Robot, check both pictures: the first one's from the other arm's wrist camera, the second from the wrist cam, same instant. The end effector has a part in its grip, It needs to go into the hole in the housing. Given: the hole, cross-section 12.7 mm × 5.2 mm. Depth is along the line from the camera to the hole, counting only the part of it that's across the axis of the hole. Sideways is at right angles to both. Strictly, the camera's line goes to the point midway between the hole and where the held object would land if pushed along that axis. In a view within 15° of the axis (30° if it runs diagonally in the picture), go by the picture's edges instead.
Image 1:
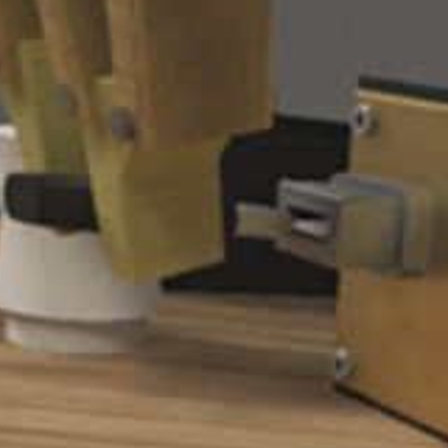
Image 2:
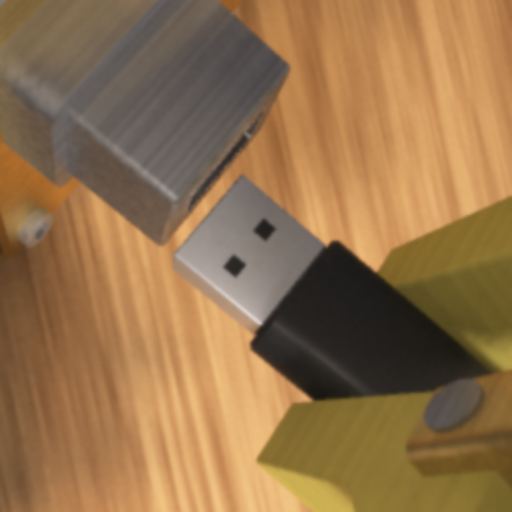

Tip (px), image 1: (276, 222)
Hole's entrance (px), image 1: (306, 224)
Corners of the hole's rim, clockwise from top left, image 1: (287, 203), (328, 216), (325, 245), (286, 231)
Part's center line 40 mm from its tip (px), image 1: (53, 201)
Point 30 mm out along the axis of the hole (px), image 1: (149, 221)
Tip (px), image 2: (205, 221)
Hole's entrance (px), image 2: (223, 163)
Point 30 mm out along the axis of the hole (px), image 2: (424, 336)
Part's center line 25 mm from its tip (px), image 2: (378, 365)
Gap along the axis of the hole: 2.3 mm
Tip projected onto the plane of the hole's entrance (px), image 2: (188, 207)
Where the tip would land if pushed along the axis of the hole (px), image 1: (287, 223)

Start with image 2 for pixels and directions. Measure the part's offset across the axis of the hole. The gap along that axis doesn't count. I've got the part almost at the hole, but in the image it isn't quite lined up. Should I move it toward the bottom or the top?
top

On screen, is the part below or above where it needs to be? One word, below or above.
below

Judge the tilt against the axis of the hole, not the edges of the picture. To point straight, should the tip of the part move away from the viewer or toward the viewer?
toward

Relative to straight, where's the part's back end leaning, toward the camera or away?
It's leaning toward the camera.

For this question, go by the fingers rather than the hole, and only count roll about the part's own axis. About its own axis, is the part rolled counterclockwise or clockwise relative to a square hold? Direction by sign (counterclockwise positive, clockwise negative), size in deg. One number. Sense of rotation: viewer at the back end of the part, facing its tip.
9

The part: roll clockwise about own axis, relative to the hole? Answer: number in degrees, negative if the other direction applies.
-3

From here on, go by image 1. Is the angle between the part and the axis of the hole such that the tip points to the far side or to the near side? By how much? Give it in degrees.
Near side, 1°
